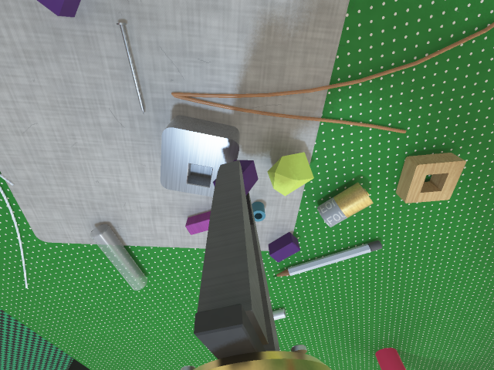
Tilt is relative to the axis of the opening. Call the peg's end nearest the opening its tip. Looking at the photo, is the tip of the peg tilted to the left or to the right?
To the right.
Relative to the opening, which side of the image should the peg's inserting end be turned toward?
Left
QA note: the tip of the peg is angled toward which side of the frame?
Right
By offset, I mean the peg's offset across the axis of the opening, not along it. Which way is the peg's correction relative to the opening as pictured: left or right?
Left
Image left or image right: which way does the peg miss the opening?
Image right
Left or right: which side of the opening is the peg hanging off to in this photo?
right
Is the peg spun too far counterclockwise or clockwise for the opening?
Counterclockwise
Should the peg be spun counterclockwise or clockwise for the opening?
Clockwise
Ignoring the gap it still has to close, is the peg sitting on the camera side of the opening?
Yes
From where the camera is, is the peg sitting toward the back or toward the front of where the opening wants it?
front
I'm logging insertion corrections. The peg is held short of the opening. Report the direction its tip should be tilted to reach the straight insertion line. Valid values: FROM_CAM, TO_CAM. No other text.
FROM_CAM
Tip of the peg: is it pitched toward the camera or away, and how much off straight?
Toward, 12°
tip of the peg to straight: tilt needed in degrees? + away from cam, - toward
+12°
